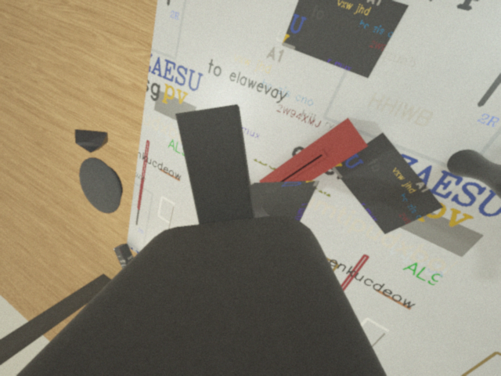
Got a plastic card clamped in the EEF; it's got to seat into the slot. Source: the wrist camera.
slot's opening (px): (295, 172)
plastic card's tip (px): (284, 182)
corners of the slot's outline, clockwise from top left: (272, 186), (320, 154), (322, 156), (273, 188)
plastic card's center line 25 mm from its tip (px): (275, 192)
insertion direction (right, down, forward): [0.39, -0.28, 0.88]
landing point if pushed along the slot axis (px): (292, 174)

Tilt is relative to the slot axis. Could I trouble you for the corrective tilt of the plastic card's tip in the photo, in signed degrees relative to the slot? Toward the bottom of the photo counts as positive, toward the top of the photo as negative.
+2°

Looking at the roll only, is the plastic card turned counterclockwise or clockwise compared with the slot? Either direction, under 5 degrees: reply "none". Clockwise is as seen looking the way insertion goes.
clockwise

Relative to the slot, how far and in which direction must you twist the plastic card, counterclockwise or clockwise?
Twist it 30° counterclockwise.

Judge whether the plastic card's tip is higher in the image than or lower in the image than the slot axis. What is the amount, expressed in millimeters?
2.0 mm lower

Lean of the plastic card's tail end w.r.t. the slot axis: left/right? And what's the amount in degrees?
1 degree left
